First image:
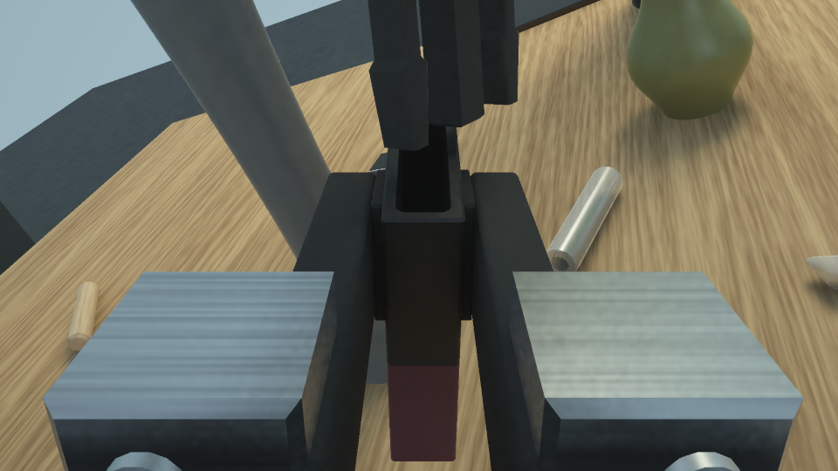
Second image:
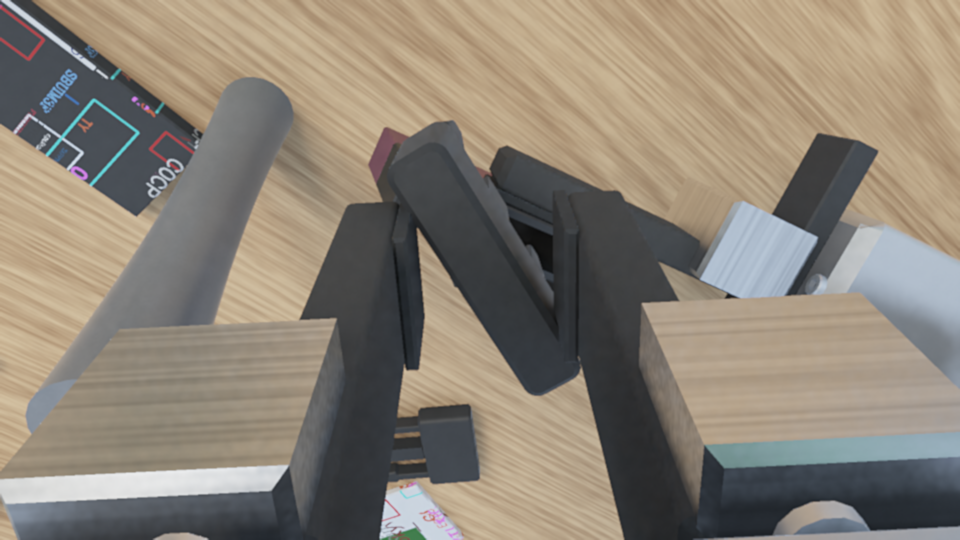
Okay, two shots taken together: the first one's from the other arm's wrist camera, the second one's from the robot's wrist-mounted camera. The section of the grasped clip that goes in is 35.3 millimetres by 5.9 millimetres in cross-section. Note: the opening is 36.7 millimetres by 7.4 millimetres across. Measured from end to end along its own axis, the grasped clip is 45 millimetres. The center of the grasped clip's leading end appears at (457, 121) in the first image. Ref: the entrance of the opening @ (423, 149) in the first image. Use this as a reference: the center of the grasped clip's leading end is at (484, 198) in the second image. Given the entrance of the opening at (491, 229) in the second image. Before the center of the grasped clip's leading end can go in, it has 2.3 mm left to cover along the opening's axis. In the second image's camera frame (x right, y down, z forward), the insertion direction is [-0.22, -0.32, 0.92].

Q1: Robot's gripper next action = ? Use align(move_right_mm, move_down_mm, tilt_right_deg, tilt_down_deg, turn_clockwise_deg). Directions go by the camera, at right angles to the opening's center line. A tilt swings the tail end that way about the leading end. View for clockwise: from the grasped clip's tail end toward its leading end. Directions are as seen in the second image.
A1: align(2.1, 7.0, 12, 0, -33)
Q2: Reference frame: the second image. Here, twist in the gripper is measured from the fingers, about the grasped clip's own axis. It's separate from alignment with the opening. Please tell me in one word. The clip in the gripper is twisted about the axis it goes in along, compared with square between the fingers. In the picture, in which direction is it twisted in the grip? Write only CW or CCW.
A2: CCW
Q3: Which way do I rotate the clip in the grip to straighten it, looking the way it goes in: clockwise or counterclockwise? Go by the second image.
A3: clockwise
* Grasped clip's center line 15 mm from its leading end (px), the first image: (450, 22)
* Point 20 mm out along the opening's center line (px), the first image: (423, 16)
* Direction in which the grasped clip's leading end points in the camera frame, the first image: [0.09, 0.92, 0.38]
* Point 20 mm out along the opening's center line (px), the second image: (518, 261)
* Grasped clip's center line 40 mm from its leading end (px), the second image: (487, 267)
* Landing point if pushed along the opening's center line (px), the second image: (481, 195)
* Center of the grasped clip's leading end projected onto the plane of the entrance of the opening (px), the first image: (456, 135)
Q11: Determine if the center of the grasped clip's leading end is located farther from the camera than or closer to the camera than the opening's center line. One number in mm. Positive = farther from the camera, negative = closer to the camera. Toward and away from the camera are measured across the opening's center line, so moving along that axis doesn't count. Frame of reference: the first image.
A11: +5
